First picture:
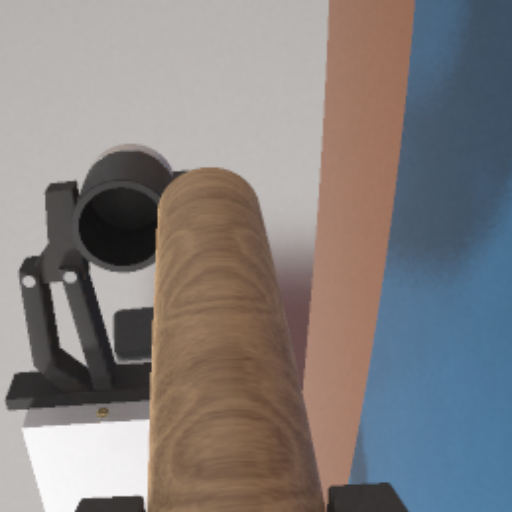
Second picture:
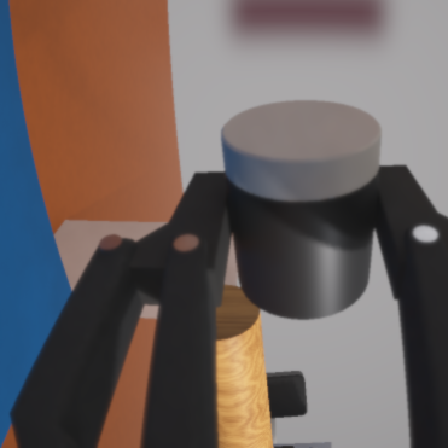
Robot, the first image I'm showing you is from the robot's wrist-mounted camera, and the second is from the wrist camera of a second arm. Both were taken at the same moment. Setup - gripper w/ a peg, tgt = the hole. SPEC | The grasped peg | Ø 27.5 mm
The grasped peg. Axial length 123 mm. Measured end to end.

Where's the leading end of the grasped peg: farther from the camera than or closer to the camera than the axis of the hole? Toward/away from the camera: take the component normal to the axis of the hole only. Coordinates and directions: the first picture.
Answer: Closer

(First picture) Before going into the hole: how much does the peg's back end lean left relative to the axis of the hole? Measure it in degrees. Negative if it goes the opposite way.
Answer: -1.2

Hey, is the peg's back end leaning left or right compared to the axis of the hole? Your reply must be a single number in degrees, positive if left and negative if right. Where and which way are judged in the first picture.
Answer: -1.2

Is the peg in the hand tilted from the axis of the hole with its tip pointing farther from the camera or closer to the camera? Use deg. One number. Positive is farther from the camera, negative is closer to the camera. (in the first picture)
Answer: -3.5

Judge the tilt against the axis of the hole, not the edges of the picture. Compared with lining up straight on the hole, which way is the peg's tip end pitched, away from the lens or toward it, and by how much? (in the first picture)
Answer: Toward the lens, 3.5°
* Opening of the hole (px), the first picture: [121, 227]
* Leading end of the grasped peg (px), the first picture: [209, 213]
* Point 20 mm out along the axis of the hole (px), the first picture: [116, 254]
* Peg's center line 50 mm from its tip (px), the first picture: [218, 317]
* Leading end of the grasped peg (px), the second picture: [218, 310]
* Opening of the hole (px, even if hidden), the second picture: [304, 272]
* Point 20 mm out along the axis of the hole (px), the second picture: [304, 324]
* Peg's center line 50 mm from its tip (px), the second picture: [233, 397]
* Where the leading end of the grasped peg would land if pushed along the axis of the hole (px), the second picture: [205, 240]
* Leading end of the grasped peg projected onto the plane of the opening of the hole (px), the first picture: [206, 178]
